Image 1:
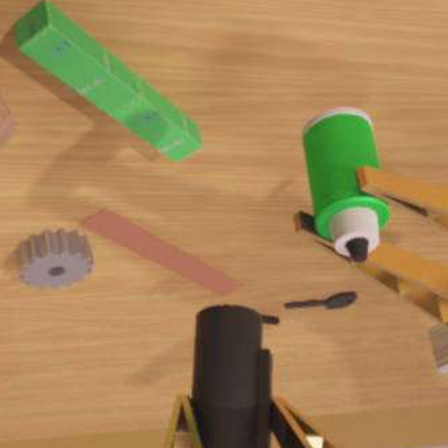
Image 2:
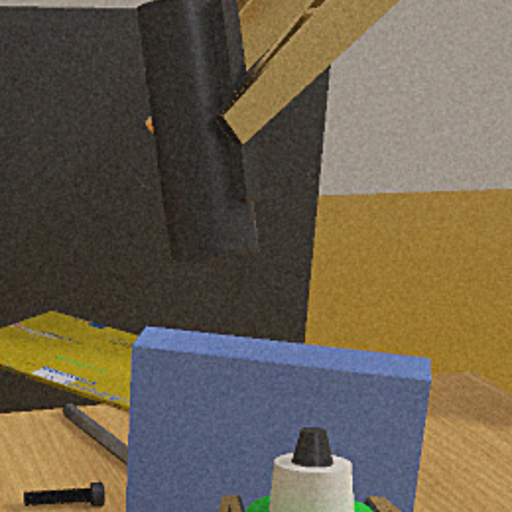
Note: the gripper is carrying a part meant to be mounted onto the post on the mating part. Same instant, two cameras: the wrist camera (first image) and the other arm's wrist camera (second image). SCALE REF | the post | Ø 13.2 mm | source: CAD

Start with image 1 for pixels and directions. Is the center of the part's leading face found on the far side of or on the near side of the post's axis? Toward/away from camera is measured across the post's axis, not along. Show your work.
Image 1: leading end at [228, 317], post at [359, 259]
Image 2: leading end at [215, 255], post at [313, 429]
Let g be the gap along the axis, d the offset away from image 1's camera, and s the offset to the right in image 1
s ≈ -35.0 mm
In image 1 it looks 8.5 mm out along the axis: 0.84 g + 0.54 d + 0.05 s = 8.5
In image 2 it looks 32.0 mm out along the axis: 0.97 g - 0.19 d - 0.12 s = 32.0
Solving: g = 24.8 mm, d = -19.6 mm
Answer: near side
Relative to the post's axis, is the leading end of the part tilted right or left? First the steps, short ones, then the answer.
Leading end at [228, 317]
30 mm back along its center line: [224, 433]
If it were straight, that would be at [237, 429]
The difference has a component of 14.4 px left
At about 4.31 px/mm, that's 14.4 / 4.31 = 3.3 mm
Its rear end leans asin(3.3 / 30) = 6° that way, so its leading end points right
Answer: right
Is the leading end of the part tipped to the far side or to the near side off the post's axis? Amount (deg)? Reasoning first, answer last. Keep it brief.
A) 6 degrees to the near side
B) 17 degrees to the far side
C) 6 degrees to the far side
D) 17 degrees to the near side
Leading end at [228, 317]
30 mm back along its center line: [224, 433]
If it were straight, that would be at [237, 429]
The difference has a component of 5.0 px to the far side
At about 1.64 px/mm, that's 5.0 / 1.64 = 3.0 mm
Its rear end leans asin(3.0 / 30) = 6° that way, so its leading end points to the near side
Answer: A
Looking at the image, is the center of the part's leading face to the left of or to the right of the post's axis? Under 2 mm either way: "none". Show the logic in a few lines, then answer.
Leading end at [228, 317], post at [359, 259]
Gap along the axis ≈ 24.7 mm
Pushed straight on, it lands at [223, 238]
Its miss has a component of 132.7 px left
Scale that way ≈ 3.79 px/mm
Offset = 132.7 / 3.79 = 35.0 mm
Answer: left
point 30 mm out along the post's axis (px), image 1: [377, 355]
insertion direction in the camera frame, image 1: [0.03, -0.86, 0.51]
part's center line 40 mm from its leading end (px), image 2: [185, 40]
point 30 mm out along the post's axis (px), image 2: [319, 237]
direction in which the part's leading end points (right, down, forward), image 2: [0.15, 0.98, 0.13]
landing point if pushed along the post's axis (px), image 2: [212, 383]
